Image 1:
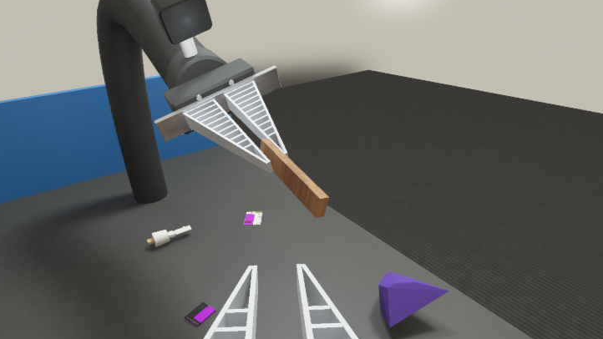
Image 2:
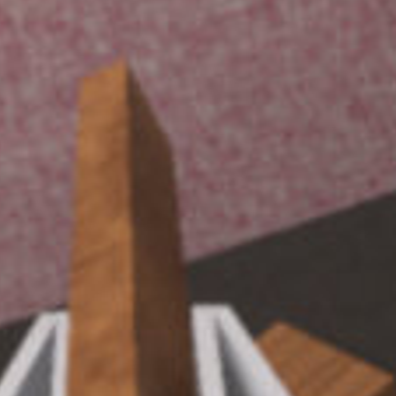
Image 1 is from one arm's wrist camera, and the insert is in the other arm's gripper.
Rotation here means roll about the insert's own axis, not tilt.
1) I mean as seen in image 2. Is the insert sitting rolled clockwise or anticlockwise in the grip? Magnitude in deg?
24 degrees anticlockwise
